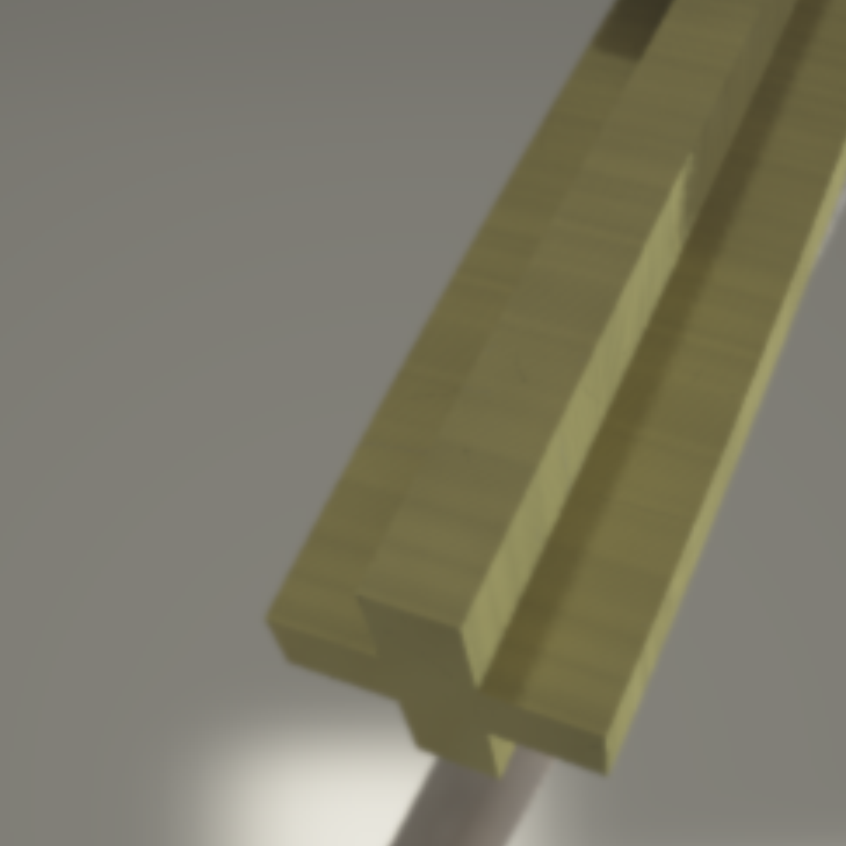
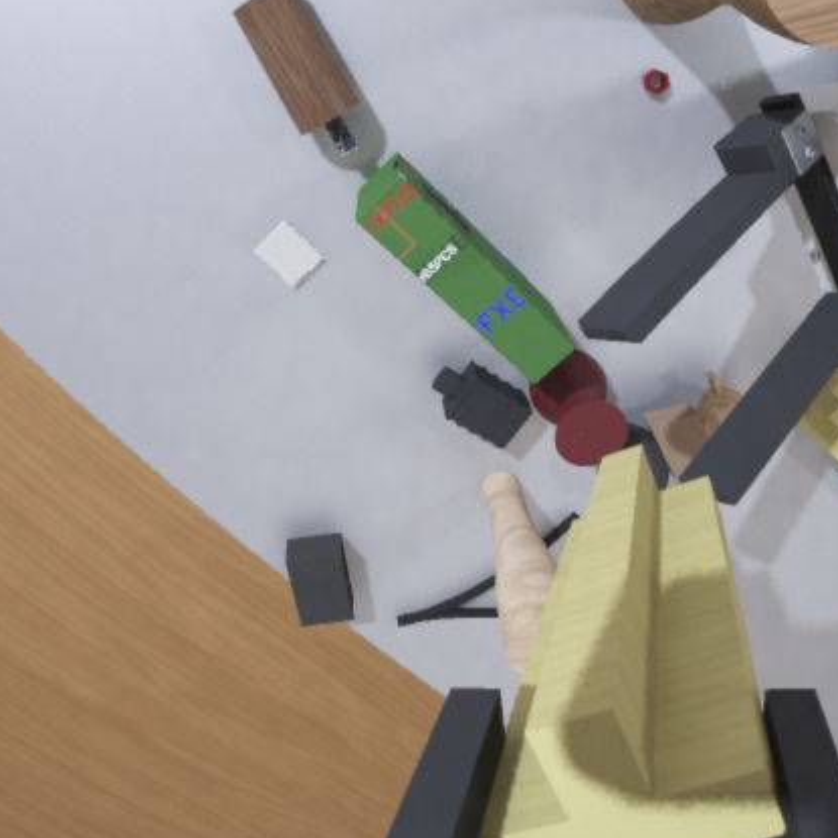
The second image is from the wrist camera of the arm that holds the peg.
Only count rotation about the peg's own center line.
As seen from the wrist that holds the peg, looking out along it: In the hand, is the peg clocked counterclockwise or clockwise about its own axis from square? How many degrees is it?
counterclockwise, 19.3°
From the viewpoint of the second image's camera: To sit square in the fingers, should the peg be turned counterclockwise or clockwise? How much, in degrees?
clockwise, 19.3°
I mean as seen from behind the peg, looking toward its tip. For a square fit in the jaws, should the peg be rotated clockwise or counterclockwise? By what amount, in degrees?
clockwise, 19.3°
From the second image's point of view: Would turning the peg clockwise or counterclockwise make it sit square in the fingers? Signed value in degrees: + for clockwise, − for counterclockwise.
19.3
